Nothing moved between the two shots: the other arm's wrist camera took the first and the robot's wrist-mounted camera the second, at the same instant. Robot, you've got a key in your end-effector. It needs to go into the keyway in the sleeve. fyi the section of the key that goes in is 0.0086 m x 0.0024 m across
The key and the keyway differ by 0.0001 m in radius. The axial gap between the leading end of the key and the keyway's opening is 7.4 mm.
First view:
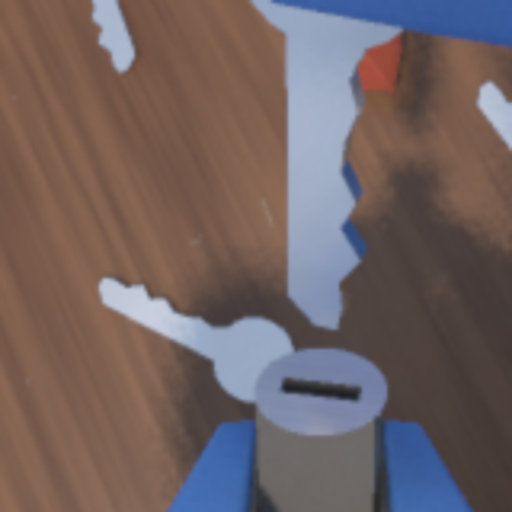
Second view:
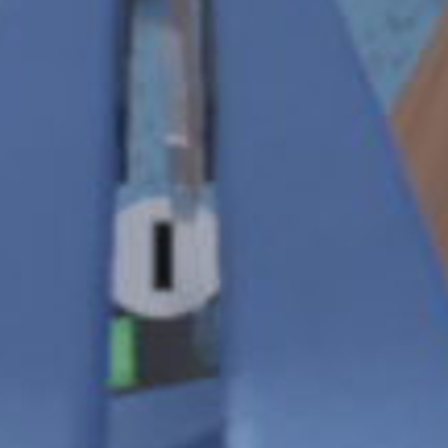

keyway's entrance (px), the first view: [320, 389]
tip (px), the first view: [329, 320]
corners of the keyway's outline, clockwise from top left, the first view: [284, 377], [362, 386], [358, 402], [279, 392]
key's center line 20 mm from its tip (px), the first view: [331, 161]
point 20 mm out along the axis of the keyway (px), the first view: [319, 232]
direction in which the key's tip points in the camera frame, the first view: [-0.01, 0.88, 0.47]
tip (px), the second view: [185, 213]
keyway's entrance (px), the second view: [162, 254]
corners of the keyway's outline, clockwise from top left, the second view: [151, 219], [174, 219], [174, 291], [150, 291]
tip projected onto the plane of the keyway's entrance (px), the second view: [185, 258]
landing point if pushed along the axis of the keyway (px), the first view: [329, 375]
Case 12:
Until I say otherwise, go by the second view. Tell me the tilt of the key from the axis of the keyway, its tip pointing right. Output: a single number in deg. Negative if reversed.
3
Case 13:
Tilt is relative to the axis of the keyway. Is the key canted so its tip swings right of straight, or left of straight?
Right
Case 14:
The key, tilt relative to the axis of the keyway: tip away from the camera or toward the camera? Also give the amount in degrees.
1° away
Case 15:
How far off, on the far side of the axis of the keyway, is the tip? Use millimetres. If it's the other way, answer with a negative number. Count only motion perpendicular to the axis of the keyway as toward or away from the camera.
-0.5
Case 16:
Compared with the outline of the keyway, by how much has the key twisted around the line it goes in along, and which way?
Clockwise, 11°.
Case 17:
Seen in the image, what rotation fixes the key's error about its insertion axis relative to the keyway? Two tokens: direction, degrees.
anticlockwise 11
